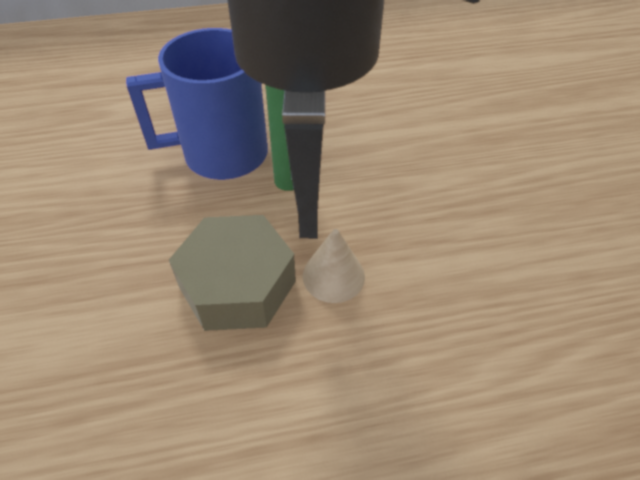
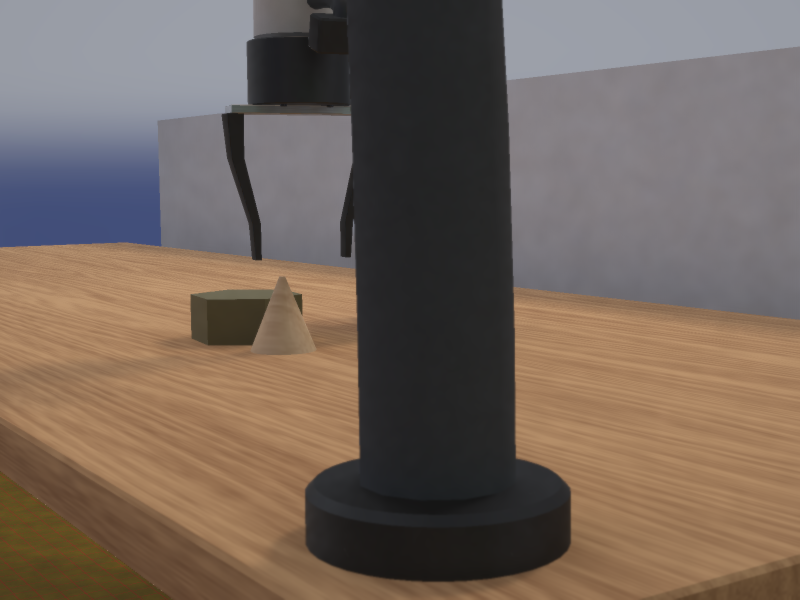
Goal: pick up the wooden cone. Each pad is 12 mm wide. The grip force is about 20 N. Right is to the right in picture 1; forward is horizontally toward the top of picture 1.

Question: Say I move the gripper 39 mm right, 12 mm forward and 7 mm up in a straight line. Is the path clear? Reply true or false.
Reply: true
